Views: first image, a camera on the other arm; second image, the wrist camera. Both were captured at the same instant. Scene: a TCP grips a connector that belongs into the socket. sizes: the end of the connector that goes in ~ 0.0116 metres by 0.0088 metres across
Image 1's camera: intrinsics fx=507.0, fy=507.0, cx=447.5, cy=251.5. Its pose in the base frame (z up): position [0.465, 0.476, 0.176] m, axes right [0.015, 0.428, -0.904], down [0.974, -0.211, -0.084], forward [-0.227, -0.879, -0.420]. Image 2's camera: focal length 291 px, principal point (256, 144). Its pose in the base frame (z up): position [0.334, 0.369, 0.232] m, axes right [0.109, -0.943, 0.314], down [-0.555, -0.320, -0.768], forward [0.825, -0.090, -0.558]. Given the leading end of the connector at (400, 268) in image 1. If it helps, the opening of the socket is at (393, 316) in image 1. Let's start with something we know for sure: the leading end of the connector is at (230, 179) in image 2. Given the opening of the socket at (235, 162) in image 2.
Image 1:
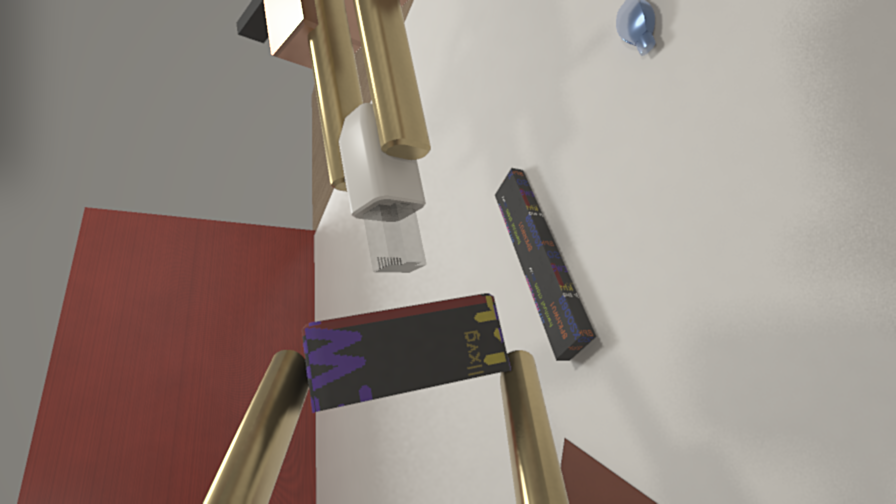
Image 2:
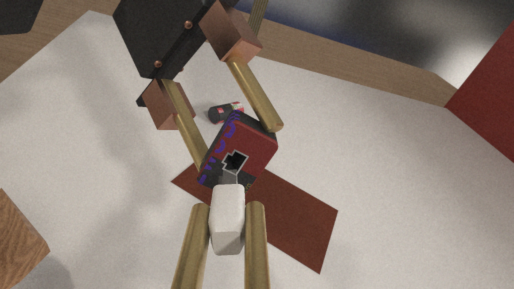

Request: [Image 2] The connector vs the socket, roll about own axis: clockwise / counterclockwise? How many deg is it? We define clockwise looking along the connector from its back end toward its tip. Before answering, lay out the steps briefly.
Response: Across its tip, its midline runs from (221, 179) to (239, 179)
Matched to the socket, that would run from (222, 175) to (238, 183)
So it's rolled about 32° counterclockwise
=> 32° counterclockwise
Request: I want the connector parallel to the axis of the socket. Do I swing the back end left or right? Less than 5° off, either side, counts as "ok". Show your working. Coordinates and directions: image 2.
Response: Tip at (230, 179)
30 mm back along its center line: (228, 221)
If it were straight, that would be at (227, 221)
The difference has a component of 0.9 px right
At about 2.5 px/mm, that's 0.9 / 2.5 = 0.4 mm
Its back end leans asin(0.4 / 30) = 1° that way, so its tip points left
=> ok
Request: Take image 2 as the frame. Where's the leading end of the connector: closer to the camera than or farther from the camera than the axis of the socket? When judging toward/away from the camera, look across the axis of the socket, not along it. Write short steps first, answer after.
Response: Image 2: tip at (230, 179), socket at (235, 162)
Image 1: tip at (400, 268), socket at (393, 316)
Let g be the gap along the axis, d the offset away from image 2's camera, and s the offset to the right in image 2
s ≈ -1.8 mm
In image 2 it looks 8.3 mm out along the axis: 0.51 g + 0.86 d + 0.01 s = 8.3
In image 1 it looks 11.0 mm out along the axis: 0.99 g - 0.08 d - 0.11 s = 11.0
Solving: g = 11.2 mm, d = 3.1 mm
=> farther
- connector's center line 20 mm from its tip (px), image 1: (386, 192)
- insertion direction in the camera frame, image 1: [0.20, 0.95, -0.24]
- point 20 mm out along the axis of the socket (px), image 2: (234, 184)
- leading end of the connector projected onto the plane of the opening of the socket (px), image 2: (231, 167)
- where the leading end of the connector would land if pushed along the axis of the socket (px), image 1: (408, 313)
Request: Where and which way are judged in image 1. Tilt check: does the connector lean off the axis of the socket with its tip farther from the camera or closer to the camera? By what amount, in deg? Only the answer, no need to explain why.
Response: 1° closer
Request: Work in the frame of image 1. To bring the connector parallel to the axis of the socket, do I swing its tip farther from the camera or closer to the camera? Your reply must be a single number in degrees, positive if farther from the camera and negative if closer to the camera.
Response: 1
